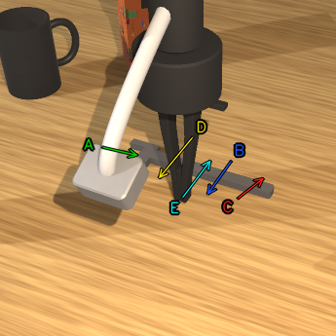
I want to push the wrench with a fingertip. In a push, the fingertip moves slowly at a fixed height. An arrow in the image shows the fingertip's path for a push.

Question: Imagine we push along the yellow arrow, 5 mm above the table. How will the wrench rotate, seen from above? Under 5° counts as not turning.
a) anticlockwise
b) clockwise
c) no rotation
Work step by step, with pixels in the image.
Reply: The push goes from (192, 137) to (159, 177).
In the image, it goes mostly down.
The center of mass is at (190, 167).
The push's line passes left of the center of mass.
Pushing down, left of the center of mass, turns it counterclockwise.
Answer: a
